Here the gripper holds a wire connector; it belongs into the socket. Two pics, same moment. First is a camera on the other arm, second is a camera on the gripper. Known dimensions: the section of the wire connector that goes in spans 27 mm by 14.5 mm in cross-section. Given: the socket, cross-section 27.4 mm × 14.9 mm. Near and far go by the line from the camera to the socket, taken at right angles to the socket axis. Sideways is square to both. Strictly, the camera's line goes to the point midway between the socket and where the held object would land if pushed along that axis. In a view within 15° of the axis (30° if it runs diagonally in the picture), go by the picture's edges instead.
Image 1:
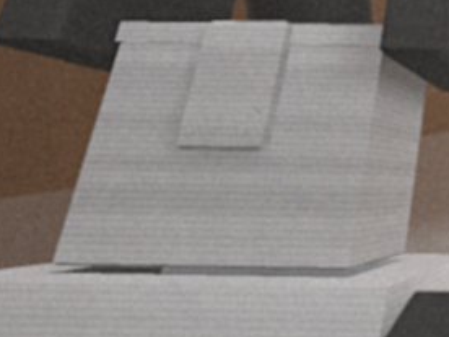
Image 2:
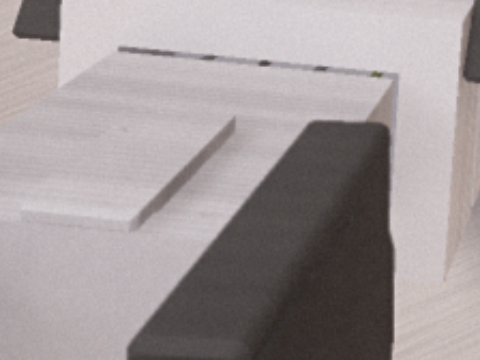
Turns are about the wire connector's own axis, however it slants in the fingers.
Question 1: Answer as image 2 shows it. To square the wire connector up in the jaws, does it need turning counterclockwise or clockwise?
counterclockwise
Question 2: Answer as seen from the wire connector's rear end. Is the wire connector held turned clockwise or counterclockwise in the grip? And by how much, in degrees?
3.4° clockwise
